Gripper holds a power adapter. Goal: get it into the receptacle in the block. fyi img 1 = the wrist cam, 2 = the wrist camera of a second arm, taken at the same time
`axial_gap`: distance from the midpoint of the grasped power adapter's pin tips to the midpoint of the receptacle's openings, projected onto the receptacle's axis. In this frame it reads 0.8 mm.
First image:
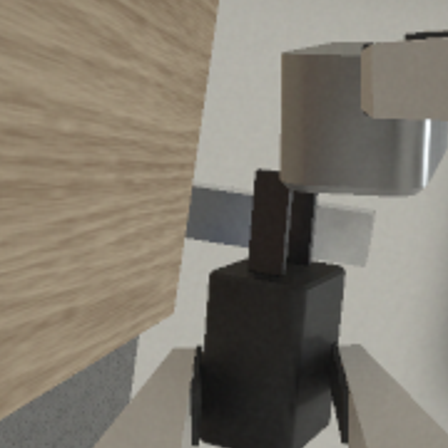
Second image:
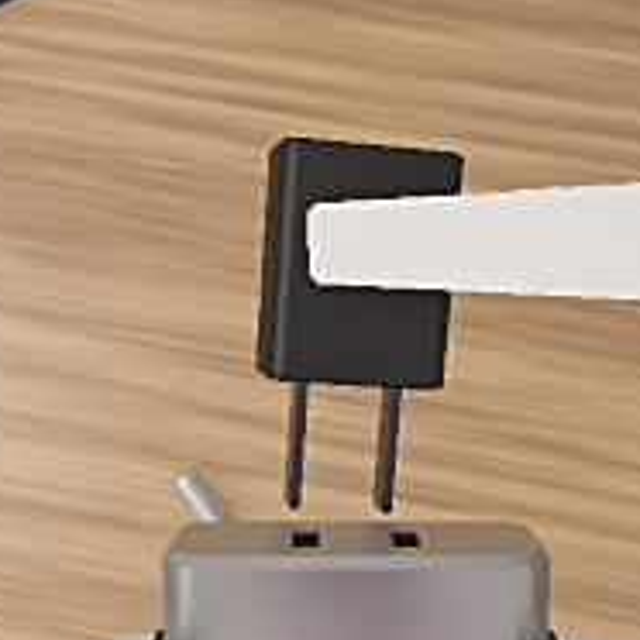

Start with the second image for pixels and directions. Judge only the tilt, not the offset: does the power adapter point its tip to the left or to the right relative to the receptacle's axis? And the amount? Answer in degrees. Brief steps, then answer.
Tip at [336, 508]
30 mm back along its center line: [354, 287]
If it were straight, that would be at [337, 287]
The difference has a component of 16.9 px to the right
At about 7.49 px/mm, that's 16.9 / 7.49 = 2.3 mm
Its rear end leans asin(2.3 / 30) = 4° that way, so its tip points to the left
Answer: 4 degrees left
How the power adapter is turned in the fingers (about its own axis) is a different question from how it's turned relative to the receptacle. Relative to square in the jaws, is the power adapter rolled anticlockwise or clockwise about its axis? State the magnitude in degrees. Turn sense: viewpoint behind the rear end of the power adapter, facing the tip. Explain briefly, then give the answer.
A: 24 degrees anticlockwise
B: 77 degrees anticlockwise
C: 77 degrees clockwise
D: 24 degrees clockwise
Across its tip, its midline runs from [286, 505] to [387, 510]
Square in the fingers, that would run from [287, 502] to [386, 513]
So it's rolled about 24° anticlockwise
Answer: A
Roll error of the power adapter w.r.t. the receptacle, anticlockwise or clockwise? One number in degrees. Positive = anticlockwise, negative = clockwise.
+9
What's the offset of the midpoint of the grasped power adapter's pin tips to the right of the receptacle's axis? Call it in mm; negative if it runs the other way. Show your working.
Tip at [336, 508], receptacle at [355, 539]
Gap along the axis ≈ 0.8 mm
Pushed straight in, it lands at [336, 513]
Its miss has a component of 18.5 px to the left
Scale that way ≈ 7.5 px/mm
Offset = 18.5 / 7.5 = 2.5 mm
Answer: -2.5
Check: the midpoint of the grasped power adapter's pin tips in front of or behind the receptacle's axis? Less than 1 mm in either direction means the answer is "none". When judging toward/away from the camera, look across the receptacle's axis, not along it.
Behind
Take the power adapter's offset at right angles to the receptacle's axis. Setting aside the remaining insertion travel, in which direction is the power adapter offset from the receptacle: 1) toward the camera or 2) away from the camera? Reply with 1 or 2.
2
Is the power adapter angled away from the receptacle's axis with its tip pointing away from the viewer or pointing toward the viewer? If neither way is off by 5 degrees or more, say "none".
none
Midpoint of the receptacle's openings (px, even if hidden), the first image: [377, 169]
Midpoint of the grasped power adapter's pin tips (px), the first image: [288, 168]
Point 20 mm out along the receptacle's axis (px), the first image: [372, 287]
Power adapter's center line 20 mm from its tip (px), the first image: [278, 283]
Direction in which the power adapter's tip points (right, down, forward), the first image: [0.08, -0.97, -0.23]
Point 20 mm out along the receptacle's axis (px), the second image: [356, 382]
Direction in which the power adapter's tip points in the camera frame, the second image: [-0.08, 0.98, 0.20]
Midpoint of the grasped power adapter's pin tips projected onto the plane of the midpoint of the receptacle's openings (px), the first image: [289, 163]
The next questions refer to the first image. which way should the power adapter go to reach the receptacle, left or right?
right
